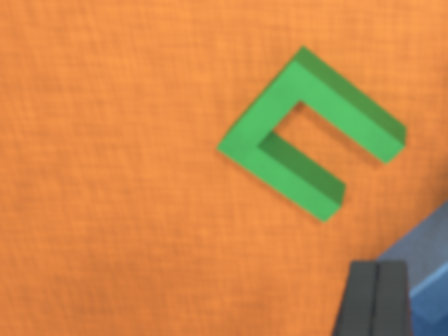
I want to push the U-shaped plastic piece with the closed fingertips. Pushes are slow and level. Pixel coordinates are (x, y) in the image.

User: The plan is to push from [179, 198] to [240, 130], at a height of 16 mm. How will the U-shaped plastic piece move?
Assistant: It slides, and turns clockwise by about 20° (seen from above).
